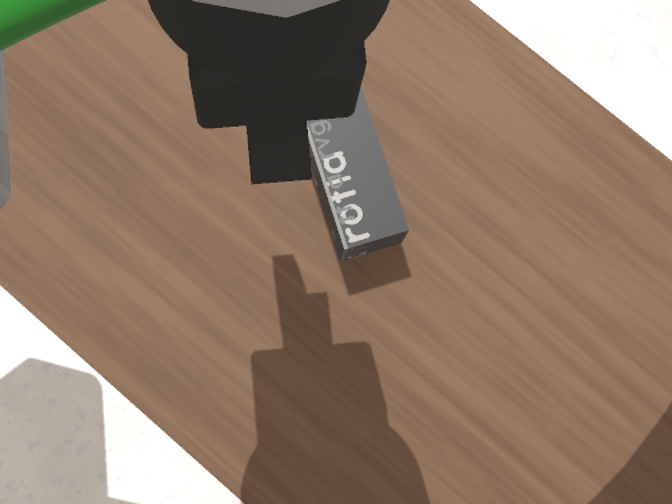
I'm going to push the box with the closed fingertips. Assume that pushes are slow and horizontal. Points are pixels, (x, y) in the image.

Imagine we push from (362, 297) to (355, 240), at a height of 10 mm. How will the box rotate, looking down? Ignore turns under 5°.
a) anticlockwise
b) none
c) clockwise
b
